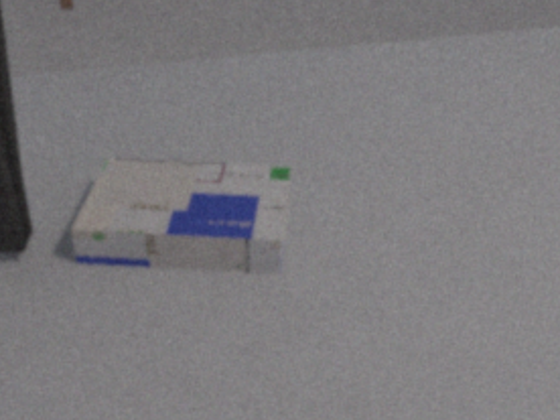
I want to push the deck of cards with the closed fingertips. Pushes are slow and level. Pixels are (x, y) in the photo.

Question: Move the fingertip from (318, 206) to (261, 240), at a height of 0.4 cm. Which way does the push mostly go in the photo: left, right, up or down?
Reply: left

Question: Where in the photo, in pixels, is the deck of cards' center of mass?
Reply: (189, 212)

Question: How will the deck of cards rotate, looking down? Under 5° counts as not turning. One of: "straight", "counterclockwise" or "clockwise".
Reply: clockwise
